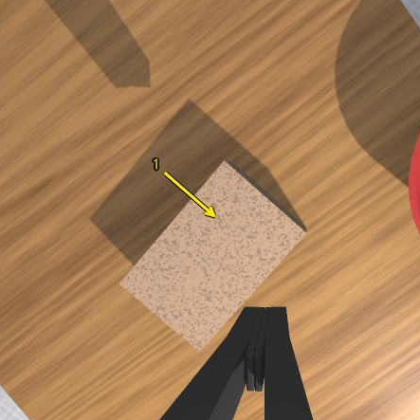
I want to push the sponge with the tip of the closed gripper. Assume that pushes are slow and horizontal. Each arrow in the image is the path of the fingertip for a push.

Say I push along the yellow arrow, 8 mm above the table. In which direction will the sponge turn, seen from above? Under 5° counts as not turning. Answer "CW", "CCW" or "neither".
CW
